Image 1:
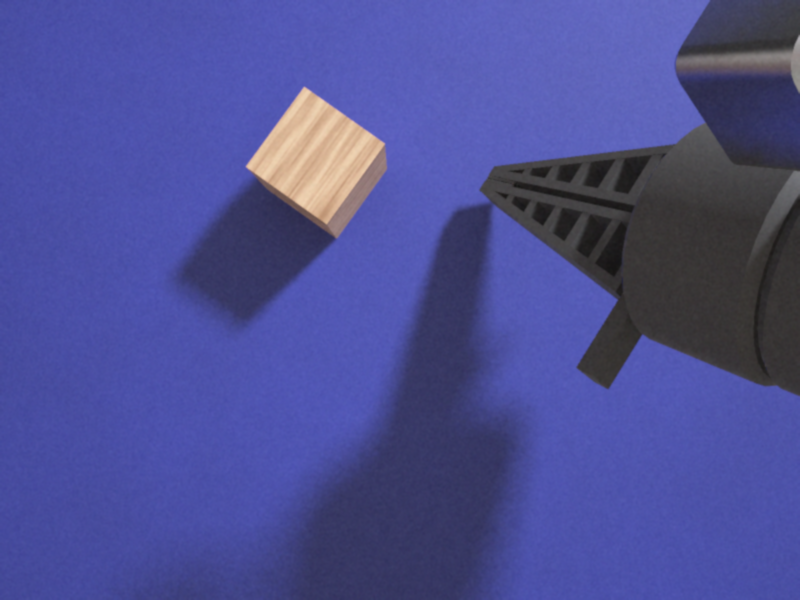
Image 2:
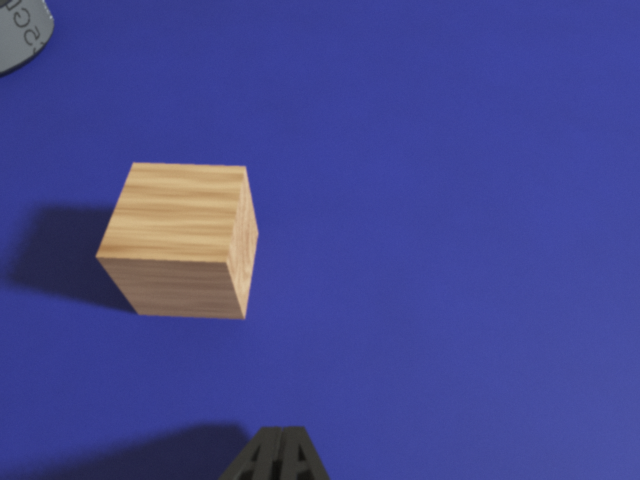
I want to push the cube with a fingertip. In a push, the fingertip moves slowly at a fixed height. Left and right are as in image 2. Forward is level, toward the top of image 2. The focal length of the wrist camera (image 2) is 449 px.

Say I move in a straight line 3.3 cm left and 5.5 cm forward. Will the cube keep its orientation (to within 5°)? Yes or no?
Yes
